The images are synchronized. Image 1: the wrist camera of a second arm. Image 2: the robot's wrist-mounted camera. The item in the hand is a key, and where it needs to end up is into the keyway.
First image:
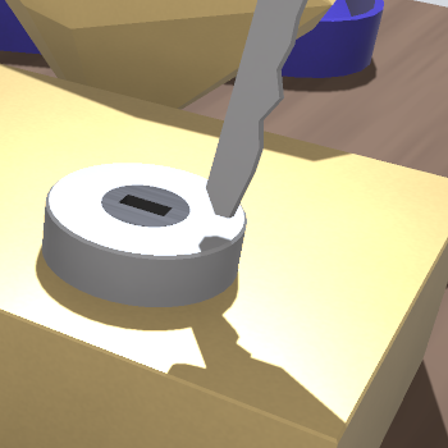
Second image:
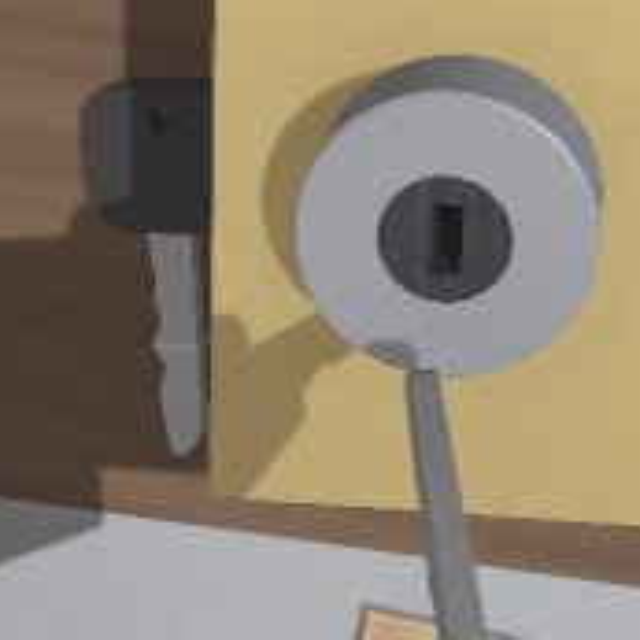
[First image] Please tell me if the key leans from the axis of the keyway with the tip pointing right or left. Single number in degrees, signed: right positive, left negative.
-6

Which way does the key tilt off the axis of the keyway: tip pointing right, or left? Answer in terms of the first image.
left

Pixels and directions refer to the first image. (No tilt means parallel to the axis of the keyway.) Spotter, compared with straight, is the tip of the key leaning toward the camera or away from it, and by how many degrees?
Toward the camera, 17°

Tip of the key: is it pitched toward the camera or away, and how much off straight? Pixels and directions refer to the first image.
Toward, 17°

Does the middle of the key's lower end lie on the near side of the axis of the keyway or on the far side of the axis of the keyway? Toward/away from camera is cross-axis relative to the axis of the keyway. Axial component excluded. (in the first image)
near side

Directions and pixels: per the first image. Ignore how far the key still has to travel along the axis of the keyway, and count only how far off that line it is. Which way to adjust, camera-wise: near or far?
Far.

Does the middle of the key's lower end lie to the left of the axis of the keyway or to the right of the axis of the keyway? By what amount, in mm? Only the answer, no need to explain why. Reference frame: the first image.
10.4 mm right

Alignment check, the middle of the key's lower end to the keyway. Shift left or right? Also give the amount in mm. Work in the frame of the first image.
10.4 mm left
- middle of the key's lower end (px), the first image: [224, 215]
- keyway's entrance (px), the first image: [145, 205]
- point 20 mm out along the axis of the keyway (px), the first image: [164, 67]
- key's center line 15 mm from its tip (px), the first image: [256, 102]
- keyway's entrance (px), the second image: [445, 239]
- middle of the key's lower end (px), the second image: [418, 379]
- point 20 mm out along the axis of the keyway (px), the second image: [393, 418]
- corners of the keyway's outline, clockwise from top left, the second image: [429, 203], [463, 205], [460, 276], [426, 273]
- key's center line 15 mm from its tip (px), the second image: [443, 531]
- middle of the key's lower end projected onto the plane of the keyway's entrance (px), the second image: [425, 356]
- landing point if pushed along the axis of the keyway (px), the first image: [221, 234]
